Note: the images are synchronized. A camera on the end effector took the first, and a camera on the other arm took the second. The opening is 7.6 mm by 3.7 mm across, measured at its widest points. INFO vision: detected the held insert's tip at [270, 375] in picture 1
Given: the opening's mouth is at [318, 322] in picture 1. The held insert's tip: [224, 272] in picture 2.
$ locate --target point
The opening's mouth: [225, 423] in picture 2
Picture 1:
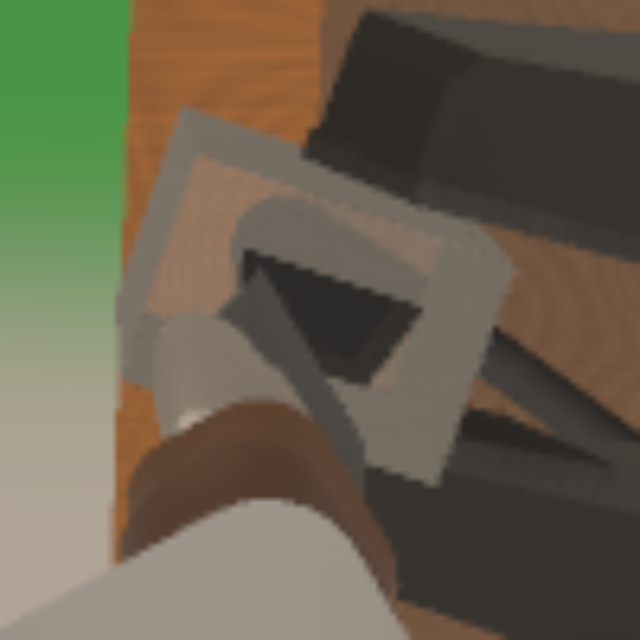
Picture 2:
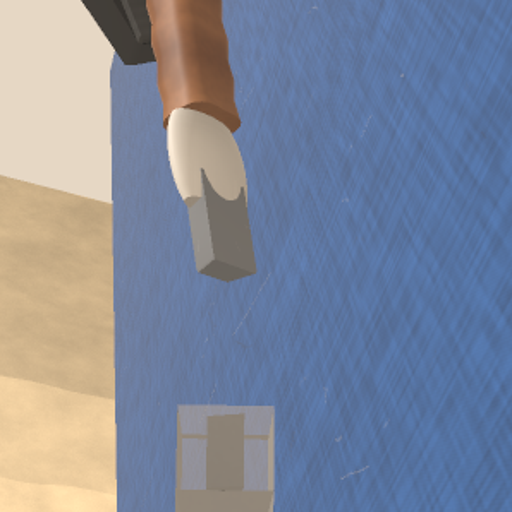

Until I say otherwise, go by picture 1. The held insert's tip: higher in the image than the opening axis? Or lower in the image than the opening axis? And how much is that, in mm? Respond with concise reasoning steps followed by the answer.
Tip at [270, 375], opening at [318, 322]
Gap along the axis ≈ 17.5 mm
Pushed straight in, it lands at [248, 308]
Its miss has a component of 14.0 px toward the top of the picture
Scale that way ≈ 25.56 px/mm
Offset = 14.0 / 25.56 = 0.5 mm
Answer: Higher, 0.5 mm
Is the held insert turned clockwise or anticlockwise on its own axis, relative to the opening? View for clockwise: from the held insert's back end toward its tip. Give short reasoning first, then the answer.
Across its tip, its midline runs from [227, 398] to [312, 352]
Matched to the opening, that would run from [253, 419] to [286, 330]
So it's rolled about 41° clockwise
Answer: Clockwise
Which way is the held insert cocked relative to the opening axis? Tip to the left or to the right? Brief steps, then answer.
Tip at [270, 375]
20 mm back along its center line: [261, 567]
If it were straight, that would be at [302, 475]
The difference has a component of 40.3 px to the left
At about 33.71 px/mm, that's 40.3 / 33.71 = 1.2 mm
Its back end leans asin(1.2 / 20) = 3° that way, so its tip points to the right
Answer: Right
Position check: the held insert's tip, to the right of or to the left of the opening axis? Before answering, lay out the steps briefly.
Tip at [270, 375], opening at [318, 322]
Gap along the axis ≈ 17.5 mm
Pushed straight in, it lands at [248, 308]
Its miss has a component of 69.6 px to the left
Scale that way ≈ 25.7 px/mm
Offset = 69.6 / 25.7 = 2.7 mm
Answer: Left
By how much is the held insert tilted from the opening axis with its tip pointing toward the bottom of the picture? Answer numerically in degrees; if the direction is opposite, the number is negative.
-8
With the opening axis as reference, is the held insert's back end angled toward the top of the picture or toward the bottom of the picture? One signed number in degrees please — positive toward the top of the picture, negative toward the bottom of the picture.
-8
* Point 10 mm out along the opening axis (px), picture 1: [334, 359]
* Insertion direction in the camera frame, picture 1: [-0.04, -0.20, 0.98]
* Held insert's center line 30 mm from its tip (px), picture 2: [187, 24]
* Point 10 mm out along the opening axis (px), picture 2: [226, 329]
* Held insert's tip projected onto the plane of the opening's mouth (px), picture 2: [221, 430]
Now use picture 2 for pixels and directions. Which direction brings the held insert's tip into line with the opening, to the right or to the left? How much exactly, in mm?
Right, 0.4 mm
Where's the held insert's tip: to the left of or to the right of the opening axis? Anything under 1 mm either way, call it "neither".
neither
